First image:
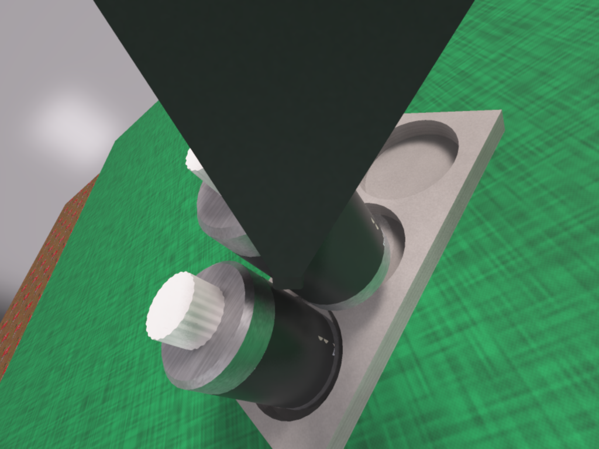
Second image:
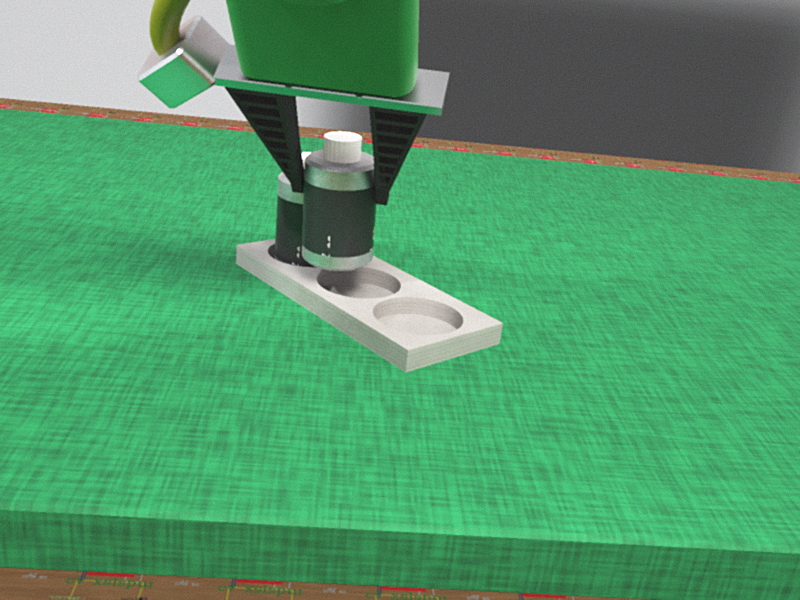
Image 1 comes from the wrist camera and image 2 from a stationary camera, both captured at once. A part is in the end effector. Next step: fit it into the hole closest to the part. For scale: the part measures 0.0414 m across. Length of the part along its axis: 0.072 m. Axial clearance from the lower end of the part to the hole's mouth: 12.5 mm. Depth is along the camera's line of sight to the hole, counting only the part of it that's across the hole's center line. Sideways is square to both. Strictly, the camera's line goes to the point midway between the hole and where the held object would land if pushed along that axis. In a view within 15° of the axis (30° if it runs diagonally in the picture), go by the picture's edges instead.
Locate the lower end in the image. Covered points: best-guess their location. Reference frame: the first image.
(341, 262)

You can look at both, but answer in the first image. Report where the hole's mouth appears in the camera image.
(351, 247)

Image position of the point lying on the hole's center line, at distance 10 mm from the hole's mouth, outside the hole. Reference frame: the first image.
(341, 237)

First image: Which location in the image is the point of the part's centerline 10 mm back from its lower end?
(330, 251)

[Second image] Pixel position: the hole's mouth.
(358, 281)

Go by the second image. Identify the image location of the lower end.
(337, 258)

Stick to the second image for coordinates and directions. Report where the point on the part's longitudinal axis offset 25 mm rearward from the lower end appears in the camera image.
(339, 217)

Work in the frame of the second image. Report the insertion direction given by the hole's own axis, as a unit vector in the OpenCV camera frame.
[-0.10, 0.91, 0.39]

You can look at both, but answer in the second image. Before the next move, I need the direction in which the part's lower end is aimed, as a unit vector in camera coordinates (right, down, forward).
[-0.07, 0.90, 0.44]

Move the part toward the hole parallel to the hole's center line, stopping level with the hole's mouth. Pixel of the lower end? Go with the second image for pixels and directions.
(335, 278)

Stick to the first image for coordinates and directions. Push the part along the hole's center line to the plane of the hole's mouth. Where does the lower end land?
(355, 274)

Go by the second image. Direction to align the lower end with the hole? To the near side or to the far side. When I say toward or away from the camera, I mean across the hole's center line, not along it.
Near side

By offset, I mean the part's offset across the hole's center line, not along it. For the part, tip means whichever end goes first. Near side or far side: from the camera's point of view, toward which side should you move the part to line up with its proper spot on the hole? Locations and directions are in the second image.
Near side

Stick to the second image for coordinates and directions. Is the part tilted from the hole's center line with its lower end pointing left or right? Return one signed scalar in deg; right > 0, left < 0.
+1.8

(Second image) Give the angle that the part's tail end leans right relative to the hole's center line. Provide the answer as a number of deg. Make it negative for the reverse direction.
-1.8

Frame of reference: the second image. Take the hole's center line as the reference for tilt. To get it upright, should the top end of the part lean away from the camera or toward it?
away

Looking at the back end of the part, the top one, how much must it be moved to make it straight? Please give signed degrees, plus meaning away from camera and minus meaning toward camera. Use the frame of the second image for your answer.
+2.5°
